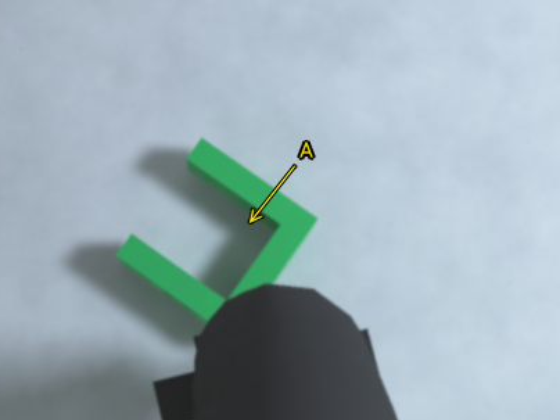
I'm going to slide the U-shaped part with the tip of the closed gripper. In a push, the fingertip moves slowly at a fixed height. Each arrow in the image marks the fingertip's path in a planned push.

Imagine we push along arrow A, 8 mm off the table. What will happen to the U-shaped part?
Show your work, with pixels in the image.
The push goes from (294, 166) to (250, 221).
In the image, it goes mostly down.
The center of mass is at (228, 249).
The push's line passes through the center of mass.
Pushing down, through the center of mass, slides it with almost no turn.
Answer: It slides along with almost no turn.
